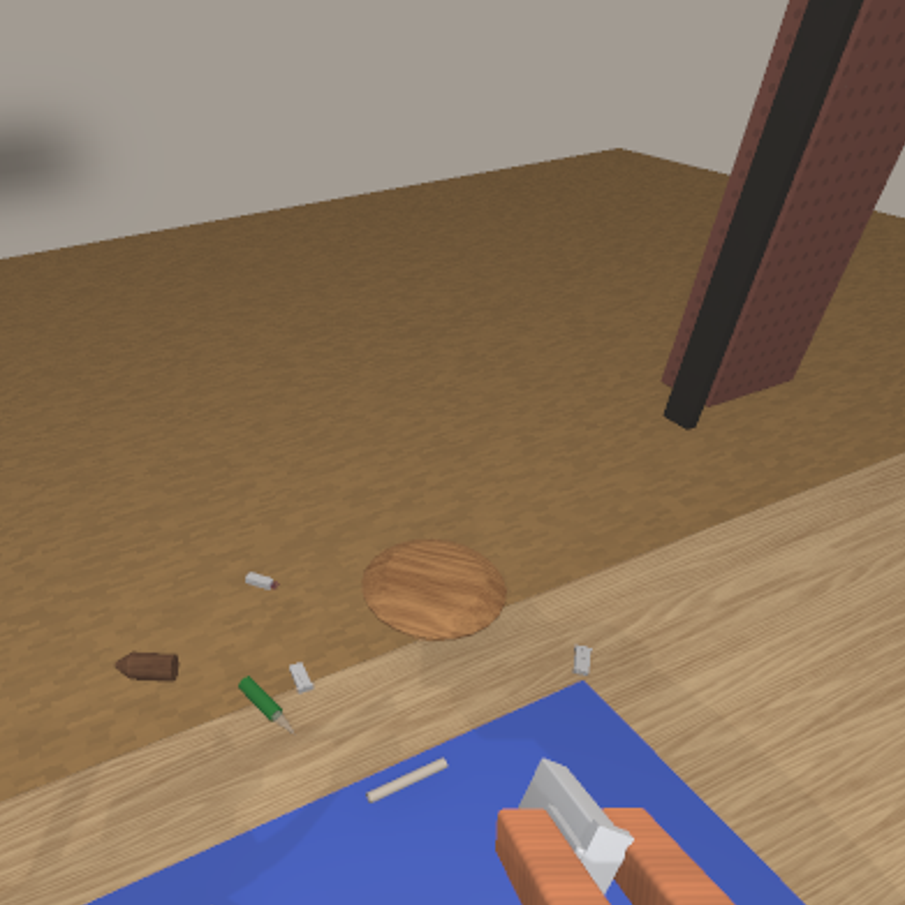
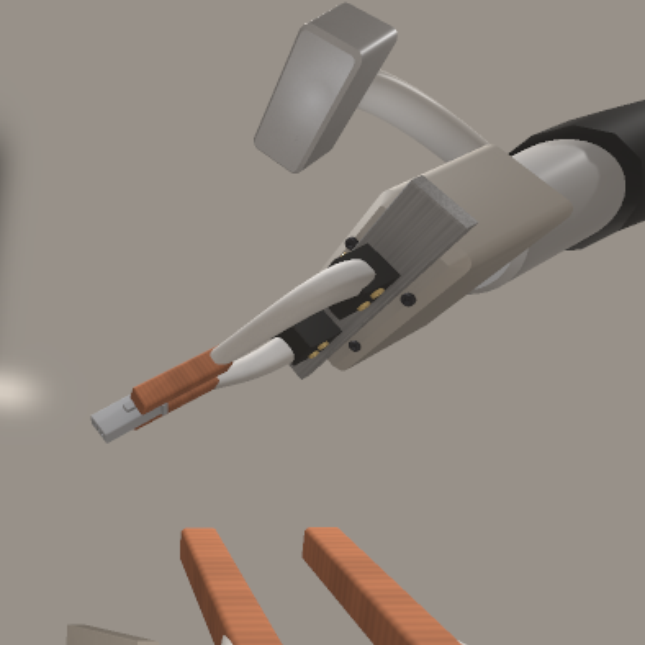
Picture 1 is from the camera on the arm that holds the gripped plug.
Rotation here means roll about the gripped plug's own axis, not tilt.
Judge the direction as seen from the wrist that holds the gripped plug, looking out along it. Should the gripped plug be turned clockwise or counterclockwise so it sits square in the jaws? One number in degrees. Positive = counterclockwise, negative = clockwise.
22
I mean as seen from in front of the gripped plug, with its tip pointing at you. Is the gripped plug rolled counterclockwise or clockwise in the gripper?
counterclockwise
